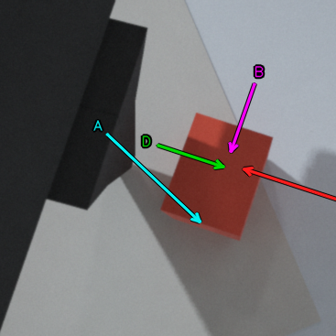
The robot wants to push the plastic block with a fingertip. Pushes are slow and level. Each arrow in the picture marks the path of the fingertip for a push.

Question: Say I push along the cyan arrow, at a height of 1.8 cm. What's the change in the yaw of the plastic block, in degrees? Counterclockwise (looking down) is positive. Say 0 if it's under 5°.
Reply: 42
